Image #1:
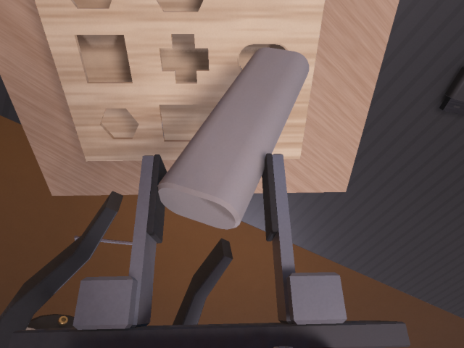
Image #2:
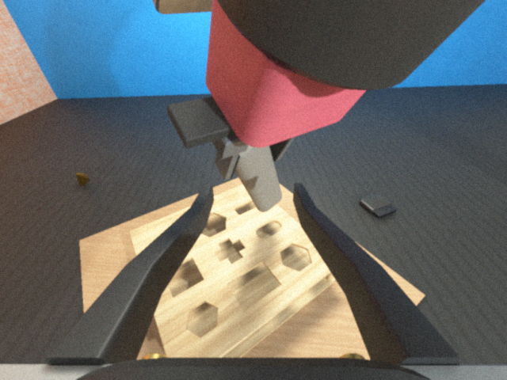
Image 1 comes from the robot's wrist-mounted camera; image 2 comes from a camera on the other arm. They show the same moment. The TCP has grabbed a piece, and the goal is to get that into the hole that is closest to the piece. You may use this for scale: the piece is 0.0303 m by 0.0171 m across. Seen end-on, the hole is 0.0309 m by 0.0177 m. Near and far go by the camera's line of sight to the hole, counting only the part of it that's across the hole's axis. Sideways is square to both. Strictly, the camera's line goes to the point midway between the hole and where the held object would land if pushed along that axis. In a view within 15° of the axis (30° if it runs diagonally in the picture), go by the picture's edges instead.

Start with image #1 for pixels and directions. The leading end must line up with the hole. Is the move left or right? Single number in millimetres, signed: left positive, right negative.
7.2

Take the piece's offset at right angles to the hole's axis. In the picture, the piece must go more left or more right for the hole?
More left

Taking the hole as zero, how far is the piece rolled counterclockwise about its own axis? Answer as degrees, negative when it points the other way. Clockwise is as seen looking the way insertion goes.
0.0

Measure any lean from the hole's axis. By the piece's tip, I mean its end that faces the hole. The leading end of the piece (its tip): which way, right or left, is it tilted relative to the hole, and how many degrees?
Right, 27.5°

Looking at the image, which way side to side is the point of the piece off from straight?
Right

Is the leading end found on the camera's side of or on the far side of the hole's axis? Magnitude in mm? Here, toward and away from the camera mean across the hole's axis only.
camera's side, 3.3 mm

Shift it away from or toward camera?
Away

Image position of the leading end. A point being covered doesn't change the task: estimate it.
(280, 64)

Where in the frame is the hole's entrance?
(263, 59)

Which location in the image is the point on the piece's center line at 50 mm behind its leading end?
(246, 122)

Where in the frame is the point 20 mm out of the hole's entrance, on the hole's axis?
(267, 69)

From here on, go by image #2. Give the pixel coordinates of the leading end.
(269, 200)

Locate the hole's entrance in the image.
(268, 228)

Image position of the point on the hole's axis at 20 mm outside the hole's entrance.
(269, 216)

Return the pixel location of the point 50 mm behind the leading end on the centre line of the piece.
(259, 177)

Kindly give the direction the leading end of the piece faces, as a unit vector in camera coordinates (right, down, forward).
[0.22, 0.43, 0.87]

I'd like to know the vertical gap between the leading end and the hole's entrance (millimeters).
34.3 mm

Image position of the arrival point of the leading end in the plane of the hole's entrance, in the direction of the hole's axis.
(268, 223)

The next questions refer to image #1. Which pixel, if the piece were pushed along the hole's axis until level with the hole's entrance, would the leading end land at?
(271, 48)

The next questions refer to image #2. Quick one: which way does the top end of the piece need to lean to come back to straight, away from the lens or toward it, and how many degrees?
Away from the lens, 25.8°

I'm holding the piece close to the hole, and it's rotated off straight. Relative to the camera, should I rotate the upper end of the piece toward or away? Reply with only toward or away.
away
